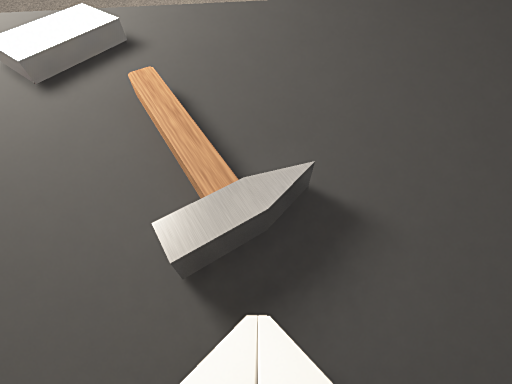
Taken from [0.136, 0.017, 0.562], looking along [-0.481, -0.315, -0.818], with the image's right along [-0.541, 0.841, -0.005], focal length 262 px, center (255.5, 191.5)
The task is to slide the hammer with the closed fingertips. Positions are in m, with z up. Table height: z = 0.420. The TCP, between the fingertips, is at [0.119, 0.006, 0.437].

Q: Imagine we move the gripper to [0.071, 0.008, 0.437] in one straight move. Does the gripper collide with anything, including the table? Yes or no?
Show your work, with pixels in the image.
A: Path of the gripper's tip: [257, 319] to [309, 237]
Height above the table: 0.017 m to 0.017 m
Nothing is in the way.
Answer: No
